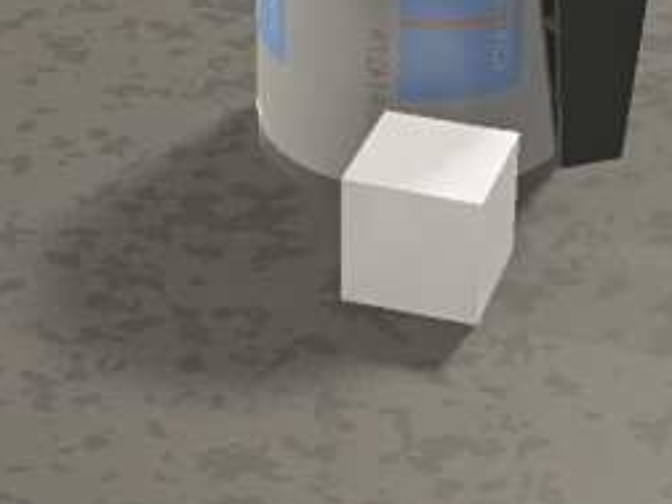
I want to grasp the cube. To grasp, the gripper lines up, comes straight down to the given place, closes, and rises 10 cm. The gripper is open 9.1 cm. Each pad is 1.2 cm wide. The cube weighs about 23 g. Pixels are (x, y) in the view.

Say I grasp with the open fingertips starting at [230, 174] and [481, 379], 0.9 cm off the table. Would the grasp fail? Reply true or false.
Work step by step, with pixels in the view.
Way in: clear.
The fingers overlap it by 2.1 cm from their tips.
They meet a corner or a slope.
That's too steep for friction to hold.
Answer: true
